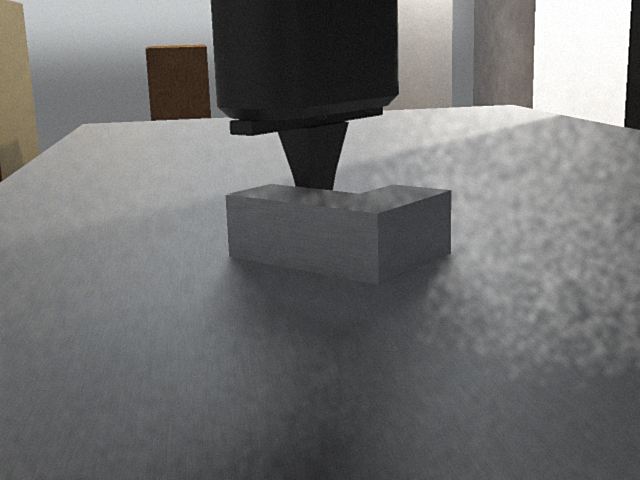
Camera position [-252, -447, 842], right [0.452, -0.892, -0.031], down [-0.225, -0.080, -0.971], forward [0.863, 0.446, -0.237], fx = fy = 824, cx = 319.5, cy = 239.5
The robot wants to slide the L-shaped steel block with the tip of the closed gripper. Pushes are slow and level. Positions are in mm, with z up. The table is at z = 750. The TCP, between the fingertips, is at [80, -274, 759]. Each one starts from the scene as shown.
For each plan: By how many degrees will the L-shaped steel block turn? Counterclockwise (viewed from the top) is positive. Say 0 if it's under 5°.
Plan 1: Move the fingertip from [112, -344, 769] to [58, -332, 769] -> -22
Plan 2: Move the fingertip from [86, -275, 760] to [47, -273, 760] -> 32
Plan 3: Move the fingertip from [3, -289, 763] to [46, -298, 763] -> 0
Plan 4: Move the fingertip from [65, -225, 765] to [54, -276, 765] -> 0
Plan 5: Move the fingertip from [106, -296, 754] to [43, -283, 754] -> 37
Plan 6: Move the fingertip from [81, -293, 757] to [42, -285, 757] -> 35
